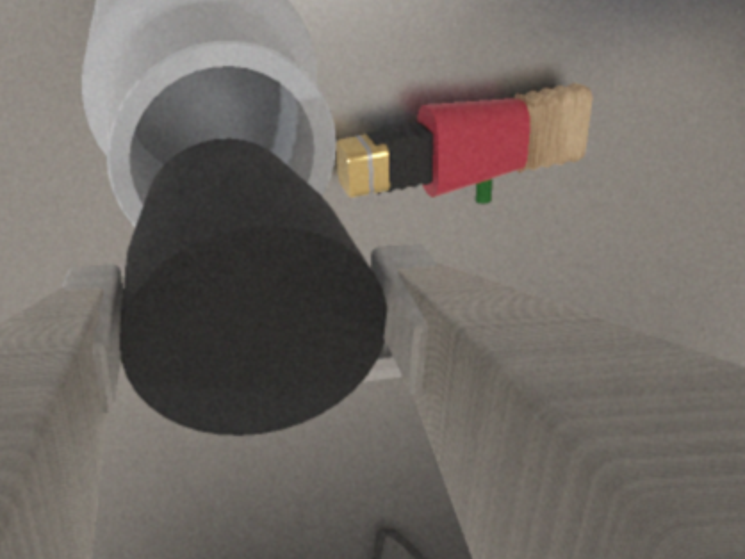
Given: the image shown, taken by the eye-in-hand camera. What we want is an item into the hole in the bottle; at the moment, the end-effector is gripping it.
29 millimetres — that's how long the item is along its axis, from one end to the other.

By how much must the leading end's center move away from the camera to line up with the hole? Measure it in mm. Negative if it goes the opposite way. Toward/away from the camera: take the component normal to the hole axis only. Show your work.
Leading end at (221, 210), hole at (222, 160)
Gap along the axis ≈ 11.8 mm
Pushed straight in, it lands at (212, 177)
Its miss has a component of 13.2 px further from the camera
Scale that way ≈ 6.15 px/mm
Offset = 13.2 / 6.15 = 2.1 mm
=> -2.1
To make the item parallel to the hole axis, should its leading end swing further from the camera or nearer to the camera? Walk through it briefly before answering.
Leading end at (221, 210)
20 mm back along its center line: (242, 295)
If it were straight, that would be at (241, 284)
The difference has a component of 10.7 px further from the camera
At about 7.29 px/mm, that's 10.7 / 7.29 = 1.5 mm
Its back end leans asin(1.5 / 20) = 4° that way, so its leading end points nearer to the camera
=> Further
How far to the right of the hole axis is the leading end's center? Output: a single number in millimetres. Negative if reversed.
-2.1
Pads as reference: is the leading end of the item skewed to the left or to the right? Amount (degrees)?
4 degrees left
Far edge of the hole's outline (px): (244, 238)
